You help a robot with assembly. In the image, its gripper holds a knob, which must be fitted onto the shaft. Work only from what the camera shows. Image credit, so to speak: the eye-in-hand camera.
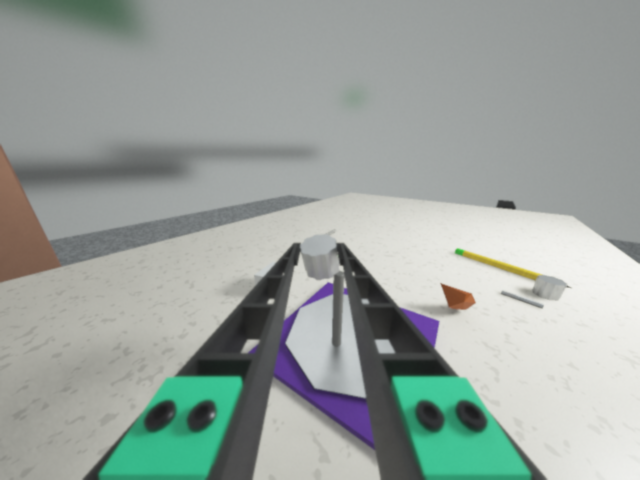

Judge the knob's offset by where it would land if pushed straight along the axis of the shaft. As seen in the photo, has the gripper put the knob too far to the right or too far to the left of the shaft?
It has put it too far to the left.
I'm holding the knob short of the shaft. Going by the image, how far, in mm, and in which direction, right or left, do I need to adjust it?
12.4 mm, right
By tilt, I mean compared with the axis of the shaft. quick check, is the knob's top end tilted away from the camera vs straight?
no
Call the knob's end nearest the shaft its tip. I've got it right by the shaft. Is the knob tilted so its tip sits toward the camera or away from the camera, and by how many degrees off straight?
Tip away from the camera, 12.9°
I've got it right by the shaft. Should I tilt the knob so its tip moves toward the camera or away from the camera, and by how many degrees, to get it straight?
Tip toward the camera, 12.9°
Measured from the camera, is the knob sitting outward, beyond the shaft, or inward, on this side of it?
Inward
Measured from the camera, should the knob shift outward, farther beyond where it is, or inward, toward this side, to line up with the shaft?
Outward
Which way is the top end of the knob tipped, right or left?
It's tipped left.
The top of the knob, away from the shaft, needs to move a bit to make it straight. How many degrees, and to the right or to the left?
7.7° to the right
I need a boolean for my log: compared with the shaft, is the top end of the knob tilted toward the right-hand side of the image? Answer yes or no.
no
